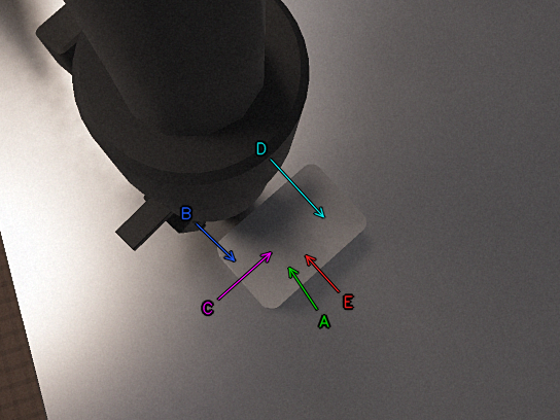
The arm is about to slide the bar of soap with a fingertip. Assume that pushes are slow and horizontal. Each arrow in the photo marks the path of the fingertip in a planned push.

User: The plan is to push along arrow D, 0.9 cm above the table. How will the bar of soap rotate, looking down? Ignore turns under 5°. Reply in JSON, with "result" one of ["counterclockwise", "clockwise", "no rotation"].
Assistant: {"result": "clockwise"}
